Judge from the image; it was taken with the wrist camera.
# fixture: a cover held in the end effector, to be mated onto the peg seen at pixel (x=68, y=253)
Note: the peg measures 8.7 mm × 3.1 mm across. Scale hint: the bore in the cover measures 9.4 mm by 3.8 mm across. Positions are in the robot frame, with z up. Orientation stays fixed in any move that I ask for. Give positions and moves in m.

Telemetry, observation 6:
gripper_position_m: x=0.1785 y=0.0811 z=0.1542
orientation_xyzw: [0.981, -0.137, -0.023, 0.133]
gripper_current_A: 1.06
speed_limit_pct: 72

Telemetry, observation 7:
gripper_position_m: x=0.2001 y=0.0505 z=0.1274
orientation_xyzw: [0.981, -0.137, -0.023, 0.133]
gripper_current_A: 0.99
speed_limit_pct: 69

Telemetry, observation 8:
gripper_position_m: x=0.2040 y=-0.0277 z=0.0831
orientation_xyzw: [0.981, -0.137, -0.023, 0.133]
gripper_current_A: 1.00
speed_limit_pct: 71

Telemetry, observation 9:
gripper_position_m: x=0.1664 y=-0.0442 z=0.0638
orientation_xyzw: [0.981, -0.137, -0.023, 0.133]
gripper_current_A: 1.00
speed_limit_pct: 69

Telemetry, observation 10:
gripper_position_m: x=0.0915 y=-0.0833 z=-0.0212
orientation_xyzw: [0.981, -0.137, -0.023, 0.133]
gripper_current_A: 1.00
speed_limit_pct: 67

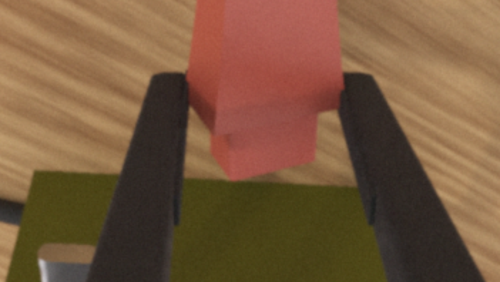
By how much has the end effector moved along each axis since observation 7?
x=-0.1086 y=-0.1338 z=-0.1486
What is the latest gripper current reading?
1.00 A
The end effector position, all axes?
x=0.0915 y=-0.0833 z=-0.0212
